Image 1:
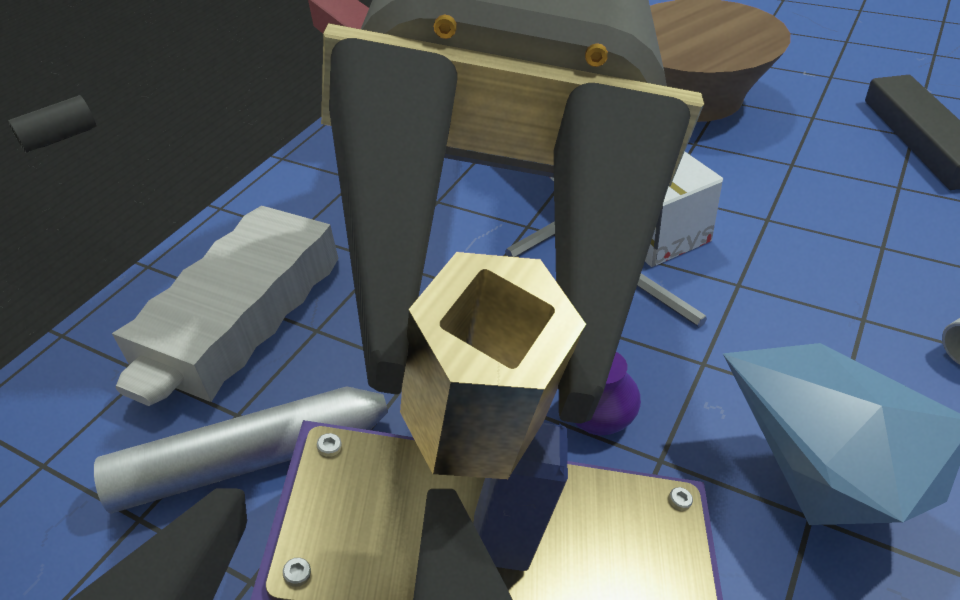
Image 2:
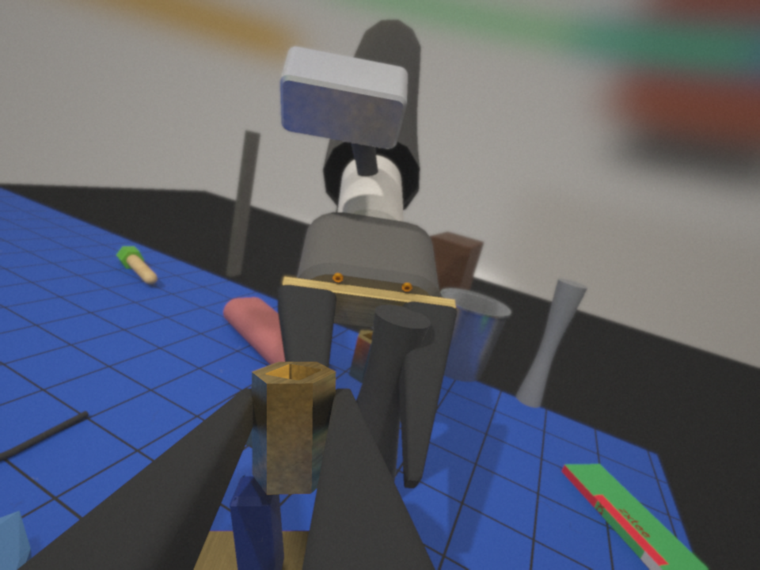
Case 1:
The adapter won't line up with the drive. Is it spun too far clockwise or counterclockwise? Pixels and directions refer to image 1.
It's spun 26° too far clockwise.
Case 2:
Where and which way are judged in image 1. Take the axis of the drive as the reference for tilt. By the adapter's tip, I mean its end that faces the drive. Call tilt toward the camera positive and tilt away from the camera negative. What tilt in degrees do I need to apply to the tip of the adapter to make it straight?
+12°
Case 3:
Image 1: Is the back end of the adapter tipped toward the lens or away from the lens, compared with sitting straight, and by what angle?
Toward the lens, 12°
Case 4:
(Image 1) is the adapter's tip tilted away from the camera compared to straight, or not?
yes
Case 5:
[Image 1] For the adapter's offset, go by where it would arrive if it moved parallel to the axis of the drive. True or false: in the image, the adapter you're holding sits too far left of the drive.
True
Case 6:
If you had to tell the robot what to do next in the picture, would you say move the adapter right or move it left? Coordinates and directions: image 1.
I'd say move it right.
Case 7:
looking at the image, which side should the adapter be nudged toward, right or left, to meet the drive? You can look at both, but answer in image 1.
right
